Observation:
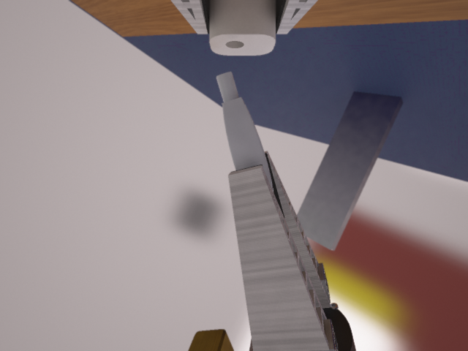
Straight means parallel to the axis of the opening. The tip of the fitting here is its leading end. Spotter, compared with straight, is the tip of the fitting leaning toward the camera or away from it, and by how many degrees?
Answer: Toward the camera, 10.5°
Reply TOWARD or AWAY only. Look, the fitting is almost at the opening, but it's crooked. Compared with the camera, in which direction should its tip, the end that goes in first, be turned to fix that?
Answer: AWAY
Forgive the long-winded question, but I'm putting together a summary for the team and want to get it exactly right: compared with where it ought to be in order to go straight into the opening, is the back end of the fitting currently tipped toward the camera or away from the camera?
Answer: Away
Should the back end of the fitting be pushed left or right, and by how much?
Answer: Left, 17.2°
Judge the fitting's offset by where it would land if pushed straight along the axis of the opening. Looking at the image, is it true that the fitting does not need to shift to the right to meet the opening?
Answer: No
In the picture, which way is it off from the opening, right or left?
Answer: left
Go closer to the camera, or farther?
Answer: Closer.
